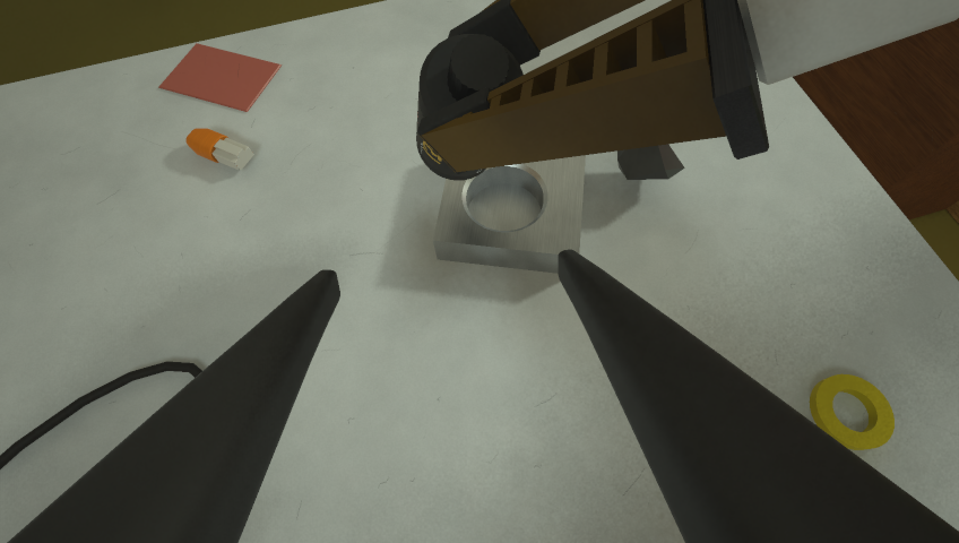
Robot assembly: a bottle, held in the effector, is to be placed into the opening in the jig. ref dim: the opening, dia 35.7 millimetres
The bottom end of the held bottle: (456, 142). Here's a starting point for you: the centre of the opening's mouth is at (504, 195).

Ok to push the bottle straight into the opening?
Not yet. Swing the bottle's back end 9.4° left and 21.7° farther from the camera, pivoting on its lower end. Move the bottle 19.7 mm right and 5.4 mm closer to the camera. Then slide it straight in.
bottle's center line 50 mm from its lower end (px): (473, 86)
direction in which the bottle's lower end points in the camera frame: [-0.15, 0.08, 0.99]
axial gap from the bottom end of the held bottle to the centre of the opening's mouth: 30.7 mm
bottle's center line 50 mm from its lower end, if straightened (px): (444, 34)
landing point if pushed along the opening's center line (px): (461, 187)
